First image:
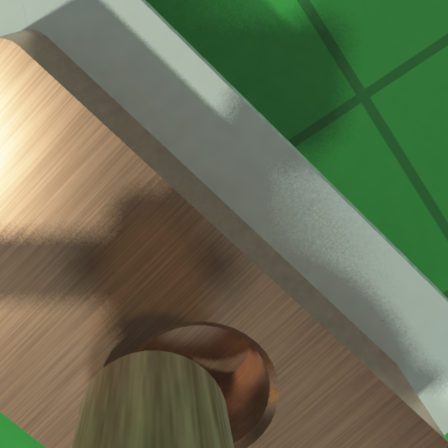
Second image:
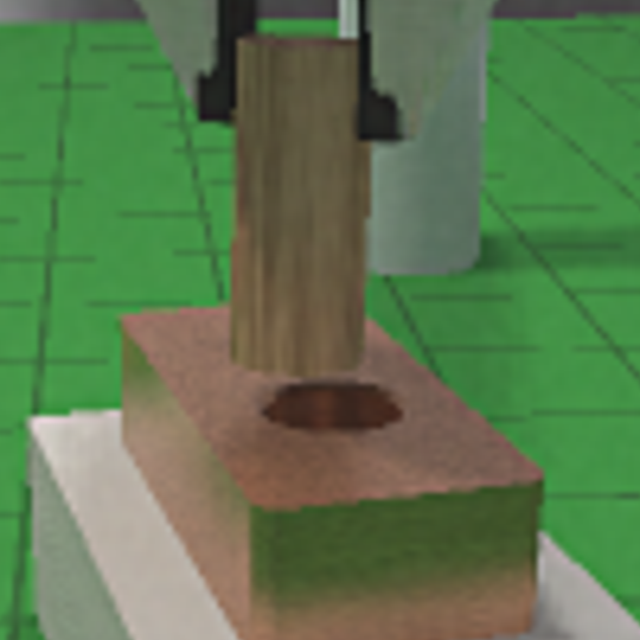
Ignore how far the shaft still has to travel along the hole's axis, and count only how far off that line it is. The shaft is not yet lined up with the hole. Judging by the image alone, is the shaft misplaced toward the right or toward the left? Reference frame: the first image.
Toward the left
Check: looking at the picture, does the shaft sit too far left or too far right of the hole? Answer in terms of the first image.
Too far left
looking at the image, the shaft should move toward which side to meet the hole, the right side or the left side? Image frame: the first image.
the right side
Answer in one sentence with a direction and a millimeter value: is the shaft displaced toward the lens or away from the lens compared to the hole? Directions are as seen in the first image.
It is displaced 0.6 mm toward the lens.
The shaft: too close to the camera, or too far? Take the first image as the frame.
Too close
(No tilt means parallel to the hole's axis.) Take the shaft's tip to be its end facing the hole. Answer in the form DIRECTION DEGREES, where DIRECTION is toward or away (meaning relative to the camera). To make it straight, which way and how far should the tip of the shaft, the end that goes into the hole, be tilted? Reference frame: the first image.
toward 3
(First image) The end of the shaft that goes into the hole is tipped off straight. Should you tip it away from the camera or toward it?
toward
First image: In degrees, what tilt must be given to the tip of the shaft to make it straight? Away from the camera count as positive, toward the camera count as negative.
-3°
